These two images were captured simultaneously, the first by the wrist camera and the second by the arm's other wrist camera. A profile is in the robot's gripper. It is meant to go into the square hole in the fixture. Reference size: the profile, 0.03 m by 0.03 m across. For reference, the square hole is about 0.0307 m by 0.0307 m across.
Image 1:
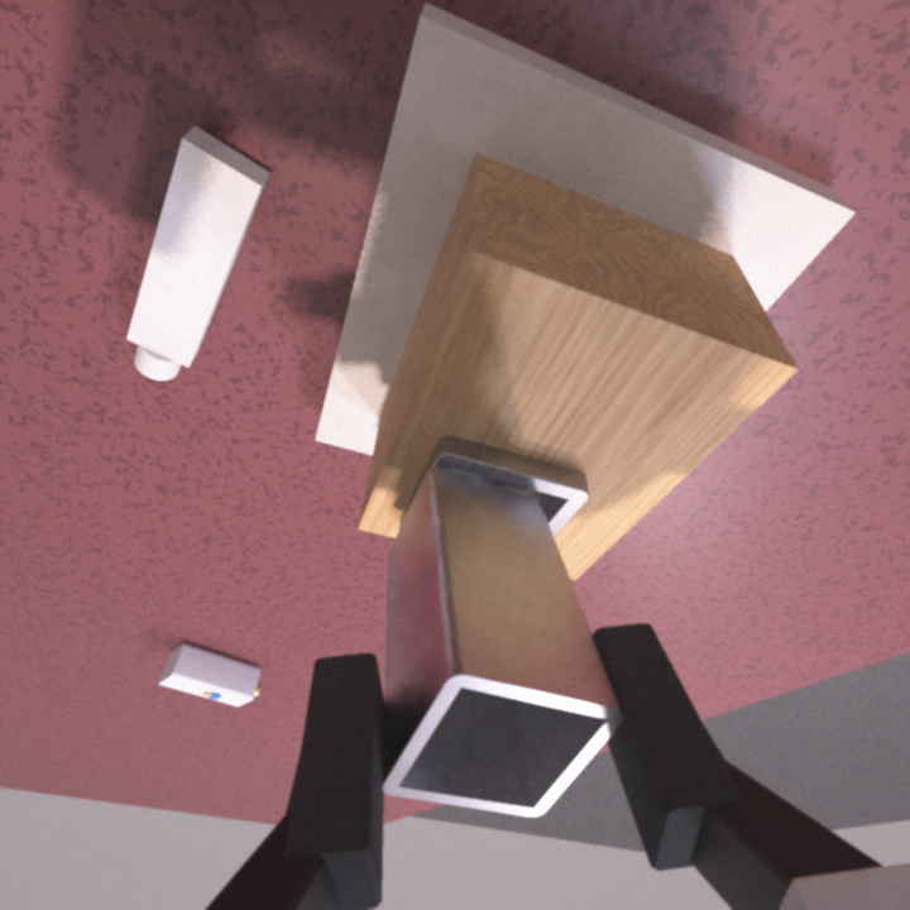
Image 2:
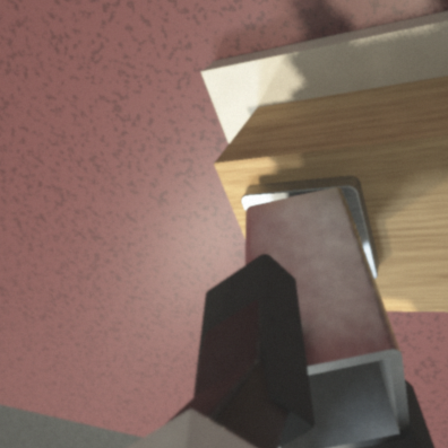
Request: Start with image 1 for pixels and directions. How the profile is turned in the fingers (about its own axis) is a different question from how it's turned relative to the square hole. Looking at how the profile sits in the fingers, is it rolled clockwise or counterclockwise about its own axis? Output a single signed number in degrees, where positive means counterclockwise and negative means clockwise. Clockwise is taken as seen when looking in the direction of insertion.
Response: -27
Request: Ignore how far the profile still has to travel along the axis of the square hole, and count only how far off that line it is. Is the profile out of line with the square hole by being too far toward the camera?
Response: Yes
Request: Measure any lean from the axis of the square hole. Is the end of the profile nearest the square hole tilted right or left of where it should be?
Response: left
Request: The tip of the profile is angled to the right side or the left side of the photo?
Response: It is angled to the left side.
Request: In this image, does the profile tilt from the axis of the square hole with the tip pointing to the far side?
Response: yes
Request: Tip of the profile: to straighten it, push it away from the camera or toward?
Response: Toward
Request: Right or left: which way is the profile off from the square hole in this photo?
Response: It's off to the left.
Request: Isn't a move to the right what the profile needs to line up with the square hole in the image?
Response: Yes
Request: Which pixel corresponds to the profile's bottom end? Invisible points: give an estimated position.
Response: (463, 531)
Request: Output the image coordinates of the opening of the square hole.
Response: (488, 518)
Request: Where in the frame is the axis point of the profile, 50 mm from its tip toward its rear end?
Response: (493, 710)
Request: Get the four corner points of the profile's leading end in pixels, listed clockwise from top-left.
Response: (430, 464), (544, 501), (491, 589), (384, 560)
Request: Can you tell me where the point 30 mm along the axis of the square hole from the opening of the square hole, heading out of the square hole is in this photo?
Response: (487, 628)
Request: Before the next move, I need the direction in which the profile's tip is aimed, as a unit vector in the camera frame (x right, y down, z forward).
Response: [-0.09, -0.49, 0.87]
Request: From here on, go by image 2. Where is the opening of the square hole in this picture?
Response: (309, 239)
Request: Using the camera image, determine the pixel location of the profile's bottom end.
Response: (302, 235)
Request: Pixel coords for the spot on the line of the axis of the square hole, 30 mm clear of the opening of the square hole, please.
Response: (285, 309)
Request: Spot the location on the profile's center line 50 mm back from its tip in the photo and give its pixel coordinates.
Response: (327, 376)
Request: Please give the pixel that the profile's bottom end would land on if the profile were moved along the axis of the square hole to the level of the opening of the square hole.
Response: (307, 222)
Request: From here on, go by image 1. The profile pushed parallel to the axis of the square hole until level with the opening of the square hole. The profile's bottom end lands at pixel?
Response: (464, 510)
